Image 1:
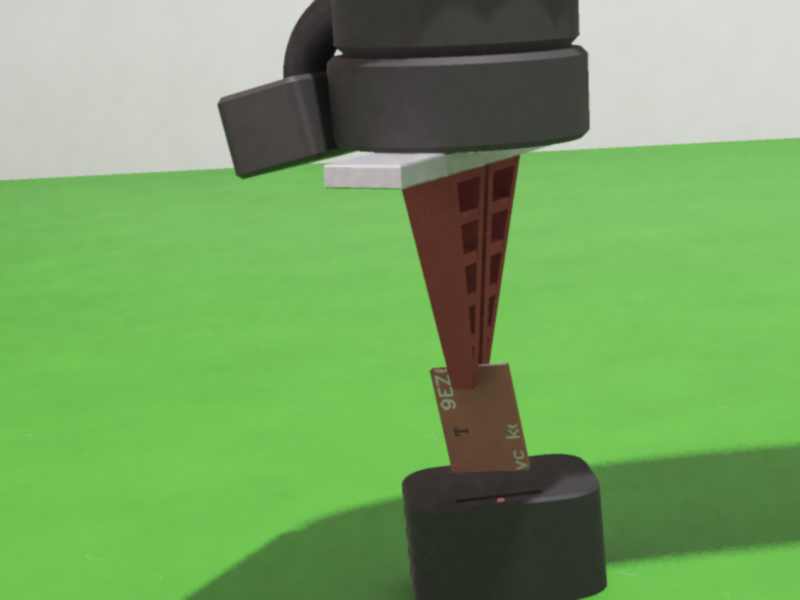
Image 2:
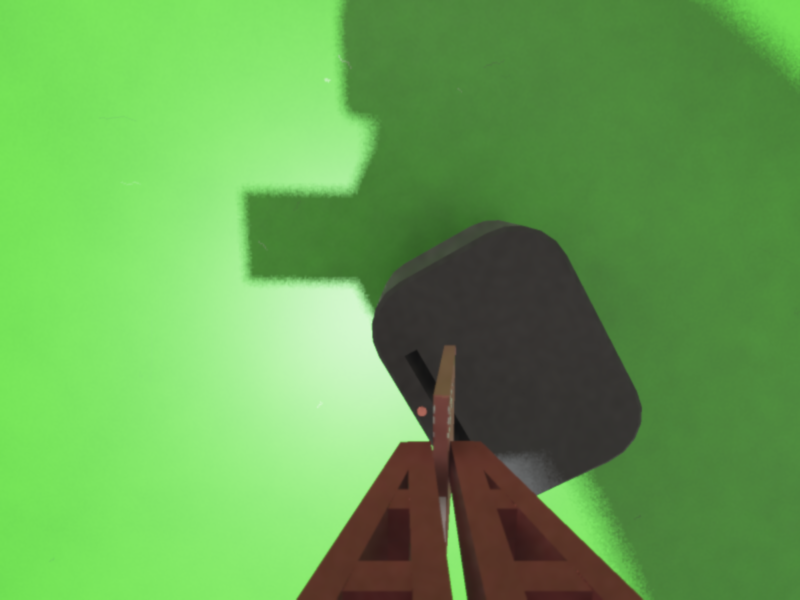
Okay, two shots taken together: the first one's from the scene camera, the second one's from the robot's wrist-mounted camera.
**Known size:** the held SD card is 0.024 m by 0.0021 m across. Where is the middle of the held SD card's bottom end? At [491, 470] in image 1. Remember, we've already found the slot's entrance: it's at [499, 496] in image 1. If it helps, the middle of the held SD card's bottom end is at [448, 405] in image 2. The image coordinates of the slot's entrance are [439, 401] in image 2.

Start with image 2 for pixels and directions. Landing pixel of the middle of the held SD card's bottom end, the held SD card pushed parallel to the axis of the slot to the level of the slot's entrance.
[446, 391]

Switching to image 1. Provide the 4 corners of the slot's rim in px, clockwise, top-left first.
[455, 499], [541, 489], [542, 492], [456, 503]

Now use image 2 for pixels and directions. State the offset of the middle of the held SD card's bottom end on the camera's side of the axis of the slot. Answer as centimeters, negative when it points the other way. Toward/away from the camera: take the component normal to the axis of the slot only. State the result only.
+0.22

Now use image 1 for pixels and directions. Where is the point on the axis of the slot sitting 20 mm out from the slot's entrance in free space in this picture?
[492, 429]

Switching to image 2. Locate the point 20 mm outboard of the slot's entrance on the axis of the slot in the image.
[444, 448]

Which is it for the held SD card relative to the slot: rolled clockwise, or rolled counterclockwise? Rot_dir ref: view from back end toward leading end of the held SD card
Clockwise

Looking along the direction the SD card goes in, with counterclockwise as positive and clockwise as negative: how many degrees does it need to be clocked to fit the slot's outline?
30°

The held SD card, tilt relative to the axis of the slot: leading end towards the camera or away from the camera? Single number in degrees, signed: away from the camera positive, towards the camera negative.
+6

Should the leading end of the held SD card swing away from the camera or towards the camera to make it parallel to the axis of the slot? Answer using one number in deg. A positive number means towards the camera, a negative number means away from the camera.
+6

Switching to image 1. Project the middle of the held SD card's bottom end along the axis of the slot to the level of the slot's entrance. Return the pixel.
[493, 494]

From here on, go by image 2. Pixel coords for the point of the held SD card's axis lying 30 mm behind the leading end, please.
[440, 477]

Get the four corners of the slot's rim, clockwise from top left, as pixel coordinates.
[404, 356], [416, 349], [473, 446], [461, 452]

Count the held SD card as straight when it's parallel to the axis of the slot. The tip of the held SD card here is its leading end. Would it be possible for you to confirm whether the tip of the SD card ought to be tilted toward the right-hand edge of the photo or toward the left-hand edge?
It ought to be tilted toward the left-hand edge.

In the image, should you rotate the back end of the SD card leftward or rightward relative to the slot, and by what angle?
Rightward, 5°

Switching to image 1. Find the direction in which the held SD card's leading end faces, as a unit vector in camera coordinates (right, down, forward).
[0.21, 0.95, 0.24]

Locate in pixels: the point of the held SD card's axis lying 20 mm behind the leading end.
[477, 405]
